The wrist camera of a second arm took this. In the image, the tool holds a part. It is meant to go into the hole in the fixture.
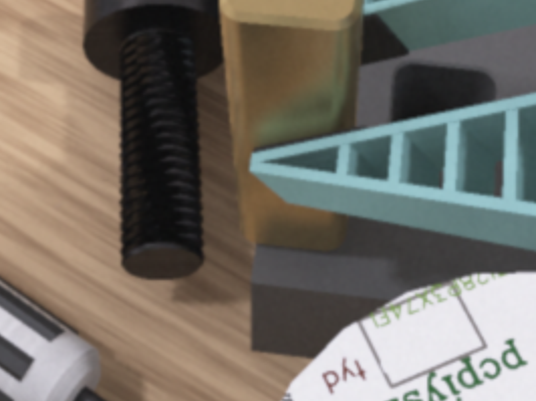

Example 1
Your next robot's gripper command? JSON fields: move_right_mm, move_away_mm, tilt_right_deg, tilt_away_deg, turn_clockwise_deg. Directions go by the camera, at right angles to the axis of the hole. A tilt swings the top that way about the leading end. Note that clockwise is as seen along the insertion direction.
{"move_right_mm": 29.1, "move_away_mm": 30.2, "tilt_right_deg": 2, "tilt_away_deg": 0, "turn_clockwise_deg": 0}
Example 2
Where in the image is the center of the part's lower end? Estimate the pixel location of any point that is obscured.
(296, 201)
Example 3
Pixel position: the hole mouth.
(444, 108)
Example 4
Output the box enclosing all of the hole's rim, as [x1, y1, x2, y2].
[389, 59, 497, 158]
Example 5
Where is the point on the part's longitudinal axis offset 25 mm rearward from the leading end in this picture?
(296, 144)
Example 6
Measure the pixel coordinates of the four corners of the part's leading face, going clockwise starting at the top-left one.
(256, 155), (348, 165), (339, 249), (243, 239)
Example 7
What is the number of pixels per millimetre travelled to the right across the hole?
4.4
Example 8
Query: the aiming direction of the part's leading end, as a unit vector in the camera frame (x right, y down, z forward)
[0.03, 0.55, 0.84]
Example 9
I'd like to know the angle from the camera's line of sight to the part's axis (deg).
27
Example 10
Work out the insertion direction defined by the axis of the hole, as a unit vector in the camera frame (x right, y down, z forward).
[-0.01, 0.53, 0.85]
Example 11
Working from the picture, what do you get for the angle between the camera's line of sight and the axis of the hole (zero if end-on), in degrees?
32
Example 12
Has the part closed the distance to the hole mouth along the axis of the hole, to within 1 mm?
Yes
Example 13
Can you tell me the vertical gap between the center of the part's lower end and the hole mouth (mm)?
1
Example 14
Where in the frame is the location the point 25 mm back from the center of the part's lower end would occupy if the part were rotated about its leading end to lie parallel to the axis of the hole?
(300, 145)
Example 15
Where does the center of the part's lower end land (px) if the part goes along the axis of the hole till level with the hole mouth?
(296, 202)
